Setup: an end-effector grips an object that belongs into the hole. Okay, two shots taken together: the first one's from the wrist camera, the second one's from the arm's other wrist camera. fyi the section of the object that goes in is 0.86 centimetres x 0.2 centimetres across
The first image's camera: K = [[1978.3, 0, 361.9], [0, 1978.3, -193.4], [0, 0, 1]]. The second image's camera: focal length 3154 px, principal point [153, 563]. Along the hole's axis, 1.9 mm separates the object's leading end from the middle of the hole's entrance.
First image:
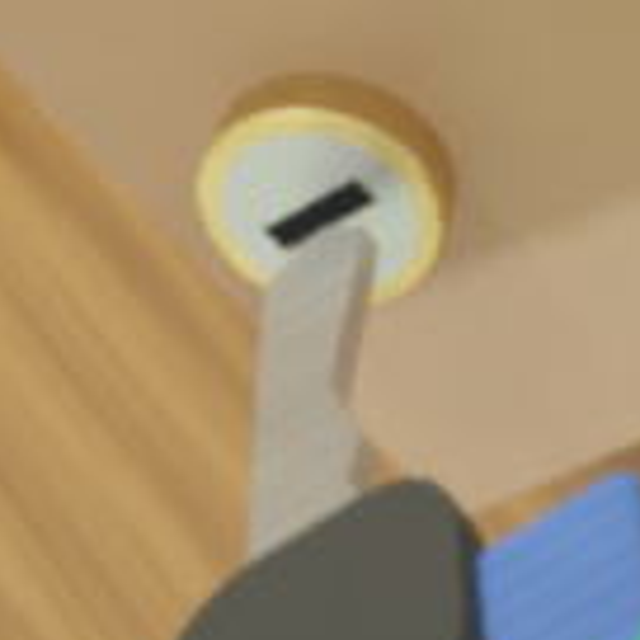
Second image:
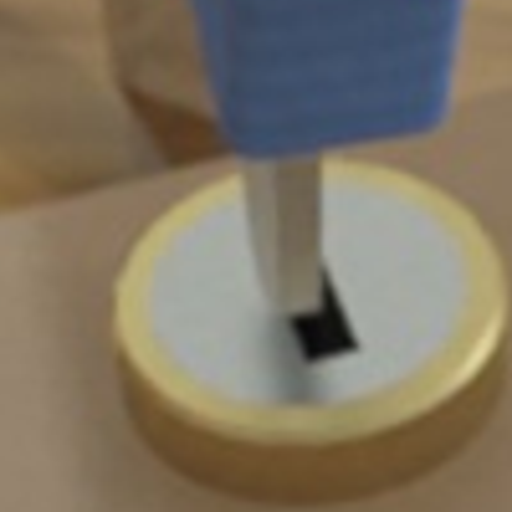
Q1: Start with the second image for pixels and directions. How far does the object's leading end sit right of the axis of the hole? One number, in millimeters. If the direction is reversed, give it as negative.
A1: -1

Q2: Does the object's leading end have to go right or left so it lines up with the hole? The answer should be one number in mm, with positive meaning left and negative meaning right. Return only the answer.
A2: -1

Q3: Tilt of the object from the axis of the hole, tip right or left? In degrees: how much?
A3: 5° left

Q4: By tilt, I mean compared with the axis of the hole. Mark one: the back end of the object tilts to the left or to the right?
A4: right

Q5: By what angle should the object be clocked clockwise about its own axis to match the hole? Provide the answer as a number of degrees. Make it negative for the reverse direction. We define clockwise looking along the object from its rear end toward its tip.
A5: -4

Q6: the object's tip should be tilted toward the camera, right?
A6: yes
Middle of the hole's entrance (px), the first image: [319, 215]
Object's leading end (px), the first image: [322, 245]
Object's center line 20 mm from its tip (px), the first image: [321, 410]
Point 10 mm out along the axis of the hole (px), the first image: [286, 313]
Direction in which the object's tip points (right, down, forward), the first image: [-0.02, -0.29, 0.96]
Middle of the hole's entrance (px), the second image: [306, 291]
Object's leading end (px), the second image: [277, 265]
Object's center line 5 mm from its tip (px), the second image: [280, 209]
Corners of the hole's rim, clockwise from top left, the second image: [252, 232], [306, 219], [362, 351], [306, 366]
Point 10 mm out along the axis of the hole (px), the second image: [289, 127]
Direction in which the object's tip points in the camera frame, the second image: [0.01, 0.40, 0.92]
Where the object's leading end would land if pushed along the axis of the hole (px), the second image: [280, 295]
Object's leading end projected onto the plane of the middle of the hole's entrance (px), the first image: [328, 227]

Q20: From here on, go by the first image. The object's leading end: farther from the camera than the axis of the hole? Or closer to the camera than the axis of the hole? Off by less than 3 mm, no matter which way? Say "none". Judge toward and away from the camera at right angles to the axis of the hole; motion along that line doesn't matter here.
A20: none

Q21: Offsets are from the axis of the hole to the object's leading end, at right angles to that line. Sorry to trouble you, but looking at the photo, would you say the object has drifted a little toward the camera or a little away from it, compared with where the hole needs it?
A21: away

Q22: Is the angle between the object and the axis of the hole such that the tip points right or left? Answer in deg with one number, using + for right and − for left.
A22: -9
